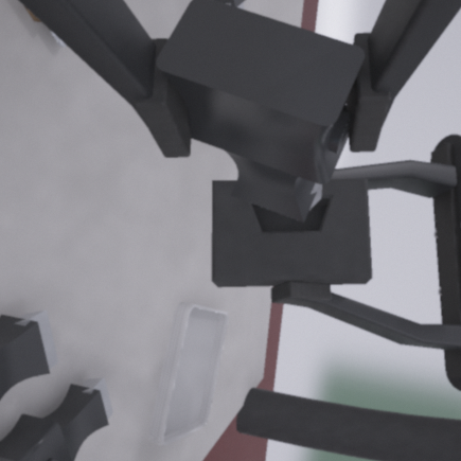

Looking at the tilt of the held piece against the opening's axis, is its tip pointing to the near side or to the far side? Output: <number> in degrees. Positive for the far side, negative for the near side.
-6
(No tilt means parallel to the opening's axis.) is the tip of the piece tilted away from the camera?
no
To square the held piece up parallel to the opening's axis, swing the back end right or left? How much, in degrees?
Right, 2°
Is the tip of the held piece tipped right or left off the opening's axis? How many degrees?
Right, 2°
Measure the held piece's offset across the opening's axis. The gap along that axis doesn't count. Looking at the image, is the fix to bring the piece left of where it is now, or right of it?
The fix is to bring it right.
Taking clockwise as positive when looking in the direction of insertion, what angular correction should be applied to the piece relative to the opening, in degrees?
-24°
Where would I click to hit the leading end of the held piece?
(279, 199)
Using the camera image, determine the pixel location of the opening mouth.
(290, 214)
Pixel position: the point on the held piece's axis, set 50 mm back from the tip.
(266, 100)
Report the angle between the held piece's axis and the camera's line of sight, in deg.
28°
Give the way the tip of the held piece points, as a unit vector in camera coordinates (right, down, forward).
[0.00, 0.24, 0.97]
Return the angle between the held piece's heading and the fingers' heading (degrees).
0°
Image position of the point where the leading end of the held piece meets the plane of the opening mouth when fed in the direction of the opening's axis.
(280, 213)
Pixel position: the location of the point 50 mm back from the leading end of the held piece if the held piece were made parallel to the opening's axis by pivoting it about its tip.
(273, 120)
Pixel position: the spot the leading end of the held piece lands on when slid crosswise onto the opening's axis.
(290, 199)
